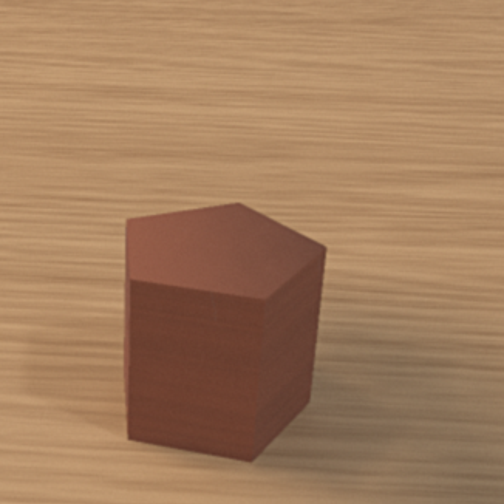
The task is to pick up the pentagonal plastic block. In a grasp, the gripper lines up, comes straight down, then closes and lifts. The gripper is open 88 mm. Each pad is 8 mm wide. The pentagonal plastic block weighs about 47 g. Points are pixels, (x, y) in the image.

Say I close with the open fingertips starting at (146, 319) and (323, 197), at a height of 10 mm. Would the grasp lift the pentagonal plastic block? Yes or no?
No
